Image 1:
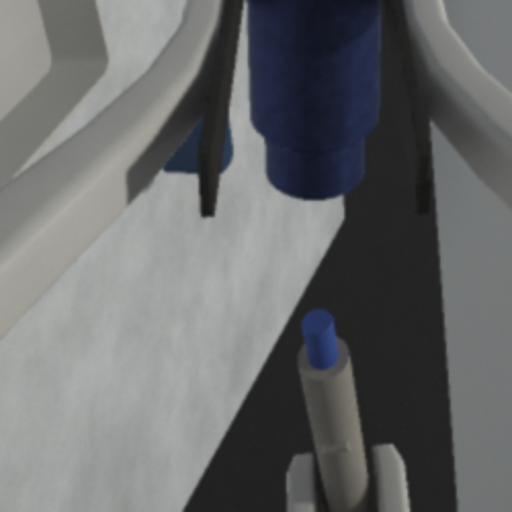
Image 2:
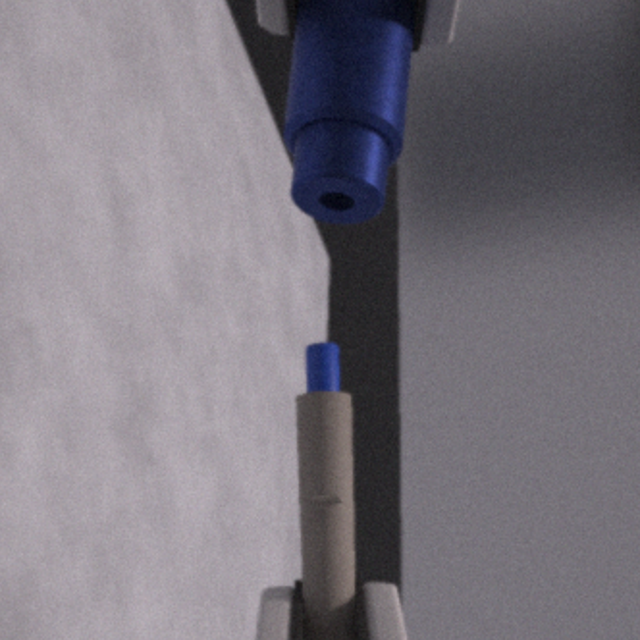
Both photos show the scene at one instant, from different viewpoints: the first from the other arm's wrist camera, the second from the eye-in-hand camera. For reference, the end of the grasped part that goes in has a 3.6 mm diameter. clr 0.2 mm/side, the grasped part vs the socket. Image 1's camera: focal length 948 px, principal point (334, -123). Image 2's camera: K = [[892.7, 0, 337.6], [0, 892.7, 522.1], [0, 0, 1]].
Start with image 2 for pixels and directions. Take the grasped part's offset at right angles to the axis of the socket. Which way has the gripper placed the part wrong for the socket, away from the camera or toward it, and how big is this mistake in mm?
Toward the camera, 2.3 mm.
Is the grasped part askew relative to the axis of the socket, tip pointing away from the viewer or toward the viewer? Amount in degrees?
Toward, 4°
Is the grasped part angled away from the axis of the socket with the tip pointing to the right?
No
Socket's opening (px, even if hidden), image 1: (315, 171)
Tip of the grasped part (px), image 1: (317, 321)
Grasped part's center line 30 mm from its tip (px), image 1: (348, 495)
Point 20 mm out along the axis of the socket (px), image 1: (315, 318)
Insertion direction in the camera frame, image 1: [0.00, -0.95, -0.32]
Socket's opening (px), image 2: (336, 202)
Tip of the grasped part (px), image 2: (321, 346)
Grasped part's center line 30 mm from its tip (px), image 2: (329, 625)
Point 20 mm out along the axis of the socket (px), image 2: (319, 369)
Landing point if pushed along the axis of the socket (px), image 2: (338, 191)
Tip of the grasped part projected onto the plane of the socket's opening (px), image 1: (316, 185)
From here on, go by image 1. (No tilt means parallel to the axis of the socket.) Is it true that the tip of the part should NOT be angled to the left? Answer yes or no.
yes
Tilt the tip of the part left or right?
Right
